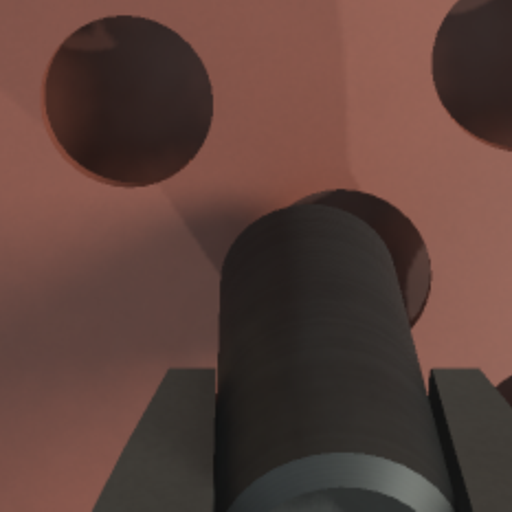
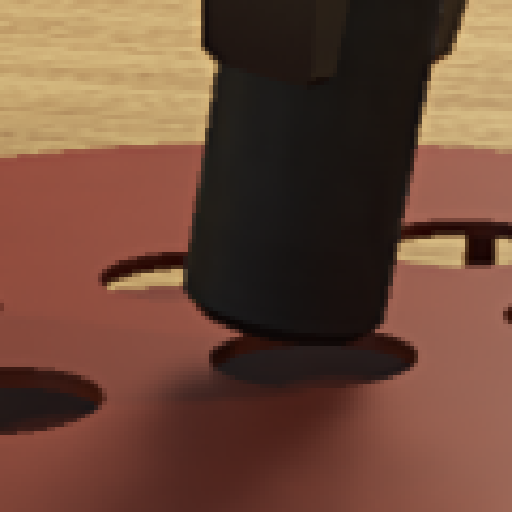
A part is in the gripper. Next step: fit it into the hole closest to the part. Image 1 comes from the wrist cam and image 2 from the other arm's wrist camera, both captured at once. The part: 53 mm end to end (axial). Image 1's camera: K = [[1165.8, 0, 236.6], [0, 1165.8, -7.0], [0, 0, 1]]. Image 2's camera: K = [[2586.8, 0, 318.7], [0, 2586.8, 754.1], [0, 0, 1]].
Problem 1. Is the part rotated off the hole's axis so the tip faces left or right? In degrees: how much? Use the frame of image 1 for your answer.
6° left
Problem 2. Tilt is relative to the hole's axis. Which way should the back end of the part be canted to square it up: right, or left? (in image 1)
It should be canted left.
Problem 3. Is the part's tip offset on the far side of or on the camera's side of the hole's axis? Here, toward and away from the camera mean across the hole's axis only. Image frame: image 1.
camera's side
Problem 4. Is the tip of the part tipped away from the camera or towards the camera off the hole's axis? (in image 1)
towards
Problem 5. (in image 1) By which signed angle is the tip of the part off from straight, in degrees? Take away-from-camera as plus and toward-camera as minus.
-8°
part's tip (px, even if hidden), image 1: (306, 276)
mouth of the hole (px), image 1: (342, 274)
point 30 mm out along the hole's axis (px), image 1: (341, 371)
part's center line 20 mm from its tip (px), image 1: (316, 363)
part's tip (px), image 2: (281, 318)
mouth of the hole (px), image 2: (313, 356)
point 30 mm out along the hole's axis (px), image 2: (311, 92)
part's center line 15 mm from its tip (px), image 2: (303, 187)
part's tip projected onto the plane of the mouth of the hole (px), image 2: (281, 365)
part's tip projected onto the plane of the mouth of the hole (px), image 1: (308, 262)
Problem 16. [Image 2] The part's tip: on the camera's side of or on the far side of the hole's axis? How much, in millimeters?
3.4 mm to the camera's side
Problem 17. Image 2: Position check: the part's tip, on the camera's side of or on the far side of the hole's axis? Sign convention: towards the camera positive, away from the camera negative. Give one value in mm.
3.4
